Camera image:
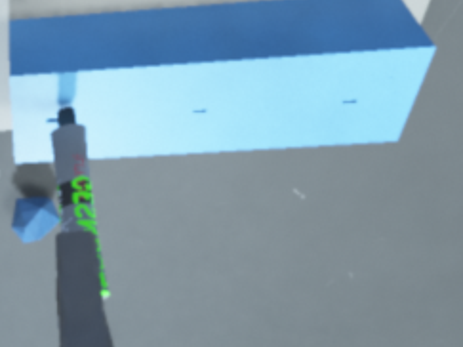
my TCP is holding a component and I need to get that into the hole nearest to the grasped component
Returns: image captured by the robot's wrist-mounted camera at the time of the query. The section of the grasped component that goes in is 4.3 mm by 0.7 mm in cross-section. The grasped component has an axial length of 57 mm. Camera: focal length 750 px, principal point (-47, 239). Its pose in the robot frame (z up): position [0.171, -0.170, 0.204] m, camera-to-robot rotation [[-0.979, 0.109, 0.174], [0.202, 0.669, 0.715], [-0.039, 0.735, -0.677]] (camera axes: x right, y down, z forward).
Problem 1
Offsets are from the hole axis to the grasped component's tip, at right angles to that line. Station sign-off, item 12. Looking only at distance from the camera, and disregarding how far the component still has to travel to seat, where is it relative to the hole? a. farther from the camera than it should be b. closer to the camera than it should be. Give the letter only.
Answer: b
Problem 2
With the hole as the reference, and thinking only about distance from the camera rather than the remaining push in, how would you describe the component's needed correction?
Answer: Further from the camera
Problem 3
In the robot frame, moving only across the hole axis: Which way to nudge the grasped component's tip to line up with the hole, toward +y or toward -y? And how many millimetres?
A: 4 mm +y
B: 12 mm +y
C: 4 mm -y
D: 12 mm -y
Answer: A
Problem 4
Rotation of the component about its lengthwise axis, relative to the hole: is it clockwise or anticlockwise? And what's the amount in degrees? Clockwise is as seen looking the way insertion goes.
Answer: Unclear from this view: somewhere between 3° anticlockwise and 34° anticlockwise. A closer look or another angle would help.
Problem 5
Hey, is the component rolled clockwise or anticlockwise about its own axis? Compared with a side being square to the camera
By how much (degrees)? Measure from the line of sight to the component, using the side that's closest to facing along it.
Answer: Unclear from this view: somewhere between 6° clockwise and 25° anticlockwise. I'd look again from closer, or from another side.
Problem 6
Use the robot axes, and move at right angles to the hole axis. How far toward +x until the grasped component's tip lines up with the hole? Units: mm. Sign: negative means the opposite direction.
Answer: +2
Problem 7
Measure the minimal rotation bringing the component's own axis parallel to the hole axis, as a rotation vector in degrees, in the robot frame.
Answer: [-3, 0, 0]
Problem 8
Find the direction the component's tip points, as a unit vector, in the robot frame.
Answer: [0.00, 0.04, -1.00]
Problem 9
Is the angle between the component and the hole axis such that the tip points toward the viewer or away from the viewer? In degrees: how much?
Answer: away, 3°
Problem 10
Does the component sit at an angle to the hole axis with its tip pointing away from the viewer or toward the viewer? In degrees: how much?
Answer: away, 3°
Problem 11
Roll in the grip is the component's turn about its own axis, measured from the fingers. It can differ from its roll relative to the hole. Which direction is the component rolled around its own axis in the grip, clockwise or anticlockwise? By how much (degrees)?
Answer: Unclear from this view: somewhere between 7° anticlockwise and 38° anticlockwise. A closer look or another angle would help.
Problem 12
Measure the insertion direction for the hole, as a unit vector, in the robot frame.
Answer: [0.00, 0.00, -1.00]
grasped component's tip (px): (65, 108)
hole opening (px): (56, 120)
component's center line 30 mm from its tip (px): (74, 194)
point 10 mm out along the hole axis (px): (58, 148)
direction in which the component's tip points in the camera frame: [0.04, -0.70, 0.71]
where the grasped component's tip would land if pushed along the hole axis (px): (65, 106)
